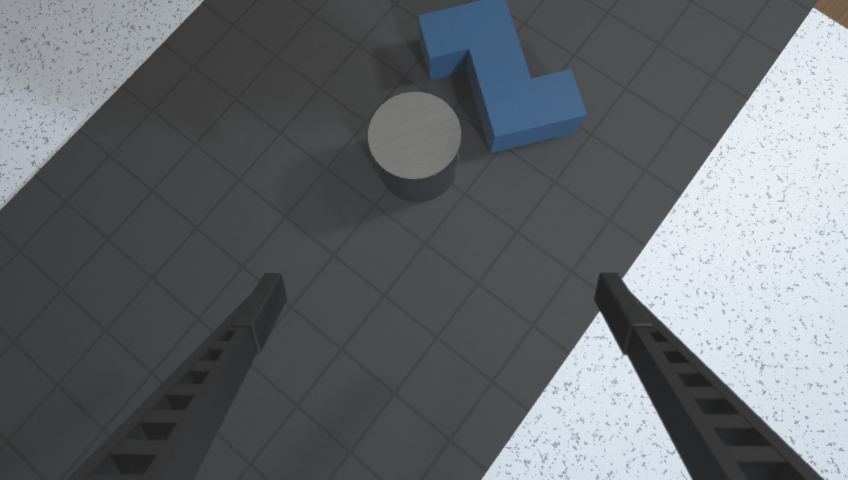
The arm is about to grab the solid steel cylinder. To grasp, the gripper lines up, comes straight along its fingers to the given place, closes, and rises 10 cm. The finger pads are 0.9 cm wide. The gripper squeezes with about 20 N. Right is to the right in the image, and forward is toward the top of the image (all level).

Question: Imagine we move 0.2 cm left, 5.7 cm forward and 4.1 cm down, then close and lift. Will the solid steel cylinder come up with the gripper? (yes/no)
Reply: no

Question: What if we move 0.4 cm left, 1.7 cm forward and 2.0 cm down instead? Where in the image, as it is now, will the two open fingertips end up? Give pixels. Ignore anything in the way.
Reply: (294, 250) and (563, 249)

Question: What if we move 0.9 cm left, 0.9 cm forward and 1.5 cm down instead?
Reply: (277, 268) and (557, 267)
